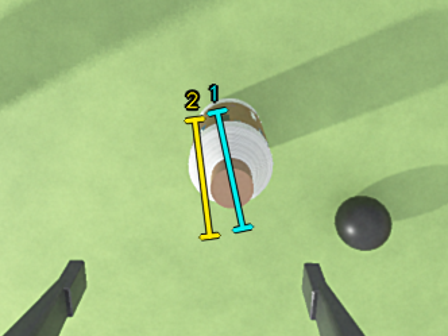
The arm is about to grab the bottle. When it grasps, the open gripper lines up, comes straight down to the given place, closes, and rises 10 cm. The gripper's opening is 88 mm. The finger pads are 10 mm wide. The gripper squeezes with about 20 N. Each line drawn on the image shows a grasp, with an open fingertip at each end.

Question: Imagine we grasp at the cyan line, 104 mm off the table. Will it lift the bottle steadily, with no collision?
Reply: Yes
